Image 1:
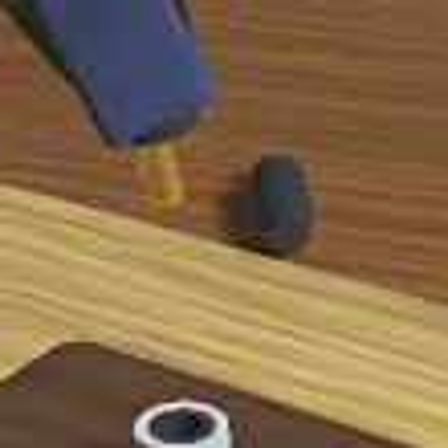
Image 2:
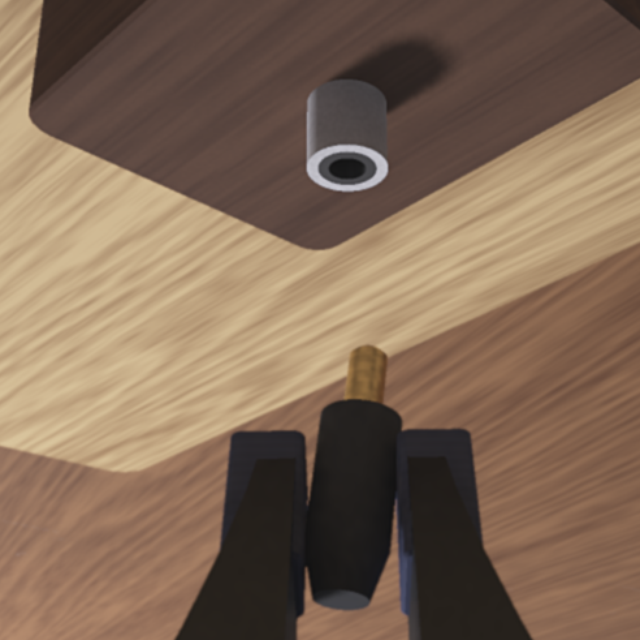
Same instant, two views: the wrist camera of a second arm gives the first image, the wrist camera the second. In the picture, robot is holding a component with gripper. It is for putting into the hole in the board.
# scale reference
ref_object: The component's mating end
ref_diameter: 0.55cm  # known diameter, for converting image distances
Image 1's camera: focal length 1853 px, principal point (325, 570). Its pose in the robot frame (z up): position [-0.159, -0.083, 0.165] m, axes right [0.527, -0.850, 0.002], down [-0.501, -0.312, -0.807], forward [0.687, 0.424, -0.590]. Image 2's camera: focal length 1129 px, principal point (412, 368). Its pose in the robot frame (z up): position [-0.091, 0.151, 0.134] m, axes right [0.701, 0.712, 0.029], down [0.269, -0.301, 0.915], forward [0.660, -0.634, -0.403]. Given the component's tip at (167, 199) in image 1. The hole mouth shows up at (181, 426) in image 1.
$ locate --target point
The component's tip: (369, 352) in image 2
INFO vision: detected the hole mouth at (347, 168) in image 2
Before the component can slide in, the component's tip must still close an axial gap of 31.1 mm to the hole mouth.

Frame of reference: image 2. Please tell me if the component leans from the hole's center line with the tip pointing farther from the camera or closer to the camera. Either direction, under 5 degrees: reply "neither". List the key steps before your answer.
If it were straight, the component would be seen about 65° from end-on
It's seen about 58° from end-on
Its tail end leans 65 - 58 = 7° closer to the camera, so its tip points farther from the camera
Answer: farther
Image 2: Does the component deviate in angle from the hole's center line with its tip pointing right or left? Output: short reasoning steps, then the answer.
Tip at (369, 352)
30 mm back along its center line: (346, 548)
If it were straight, that would be at (372, 558)
The difference has a component of 25.4 px left
At about 7.66 px/mm, that's 25.4 / 7.66 = 3.3 mm
Its tail end leans asin(3.3 / 30) = 6° that way, so its tip points right
Answer: right
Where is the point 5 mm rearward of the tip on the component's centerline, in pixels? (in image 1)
(160, 164)
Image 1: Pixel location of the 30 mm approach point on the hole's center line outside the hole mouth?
(170, 217)
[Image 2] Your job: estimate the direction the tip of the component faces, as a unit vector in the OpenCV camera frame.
[0.08, -0.85, 0.52]
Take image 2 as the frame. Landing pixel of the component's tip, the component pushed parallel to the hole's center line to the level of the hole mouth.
(366, 168)
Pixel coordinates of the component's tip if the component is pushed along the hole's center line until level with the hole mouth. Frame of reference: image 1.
(178, 414)
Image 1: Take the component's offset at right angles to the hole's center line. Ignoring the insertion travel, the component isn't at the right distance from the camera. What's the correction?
Bring it closer to the camera.
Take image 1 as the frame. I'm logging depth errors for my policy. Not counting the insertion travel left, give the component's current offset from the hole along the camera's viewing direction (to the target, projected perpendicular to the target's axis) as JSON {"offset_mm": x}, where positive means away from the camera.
{"offset_mm": 2.9}
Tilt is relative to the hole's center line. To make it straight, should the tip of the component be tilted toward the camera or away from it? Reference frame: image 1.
The tip should be tilted 7° toward the camera.
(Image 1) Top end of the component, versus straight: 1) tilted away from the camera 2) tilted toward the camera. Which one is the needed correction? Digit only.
1
